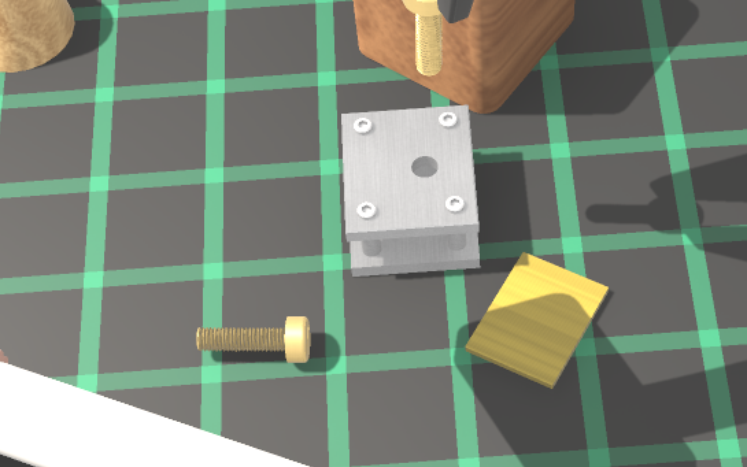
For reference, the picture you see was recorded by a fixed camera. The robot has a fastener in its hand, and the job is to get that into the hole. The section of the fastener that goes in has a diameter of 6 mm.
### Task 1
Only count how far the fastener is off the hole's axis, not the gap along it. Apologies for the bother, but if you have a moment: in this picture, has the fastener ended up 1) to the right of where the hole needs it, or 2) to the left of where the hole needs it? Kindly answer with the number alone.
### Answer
1
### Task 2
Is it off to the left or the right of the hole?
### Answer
right
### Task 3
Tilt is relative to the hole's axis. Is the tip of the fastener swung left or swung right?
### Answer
It's swung left.
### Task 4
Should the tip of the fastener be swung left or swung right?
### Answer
It should be swung right.
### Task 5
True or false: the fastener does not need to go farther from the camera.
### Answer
True
